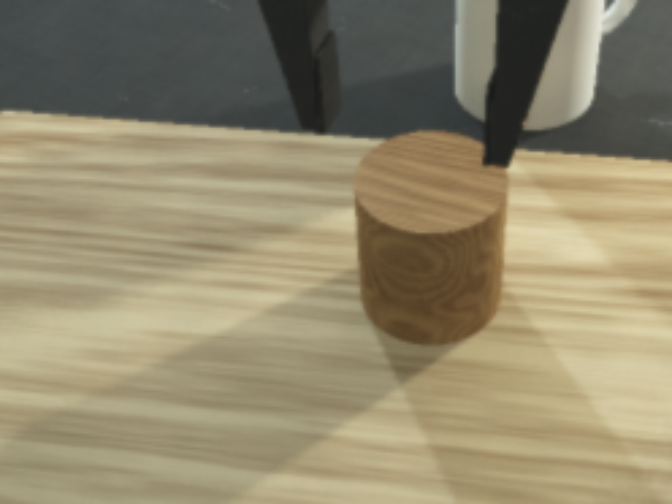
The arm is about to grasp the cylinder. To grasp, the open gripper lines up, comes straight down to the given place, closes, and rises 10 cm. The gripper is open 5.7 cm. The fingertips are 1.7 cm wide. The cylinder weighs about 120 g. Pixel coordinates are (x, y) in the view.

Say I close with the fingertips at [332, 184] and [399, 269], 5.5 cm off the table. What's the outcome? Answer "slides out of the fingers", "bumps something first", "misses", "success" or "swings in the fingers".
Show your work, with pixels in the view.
Way in: clear.
The fingers overlap it by 1.1 cm from their tips.
They meet a corner or a slope.
That's too steep for friction to hold.
Answer: slides out of the fingers
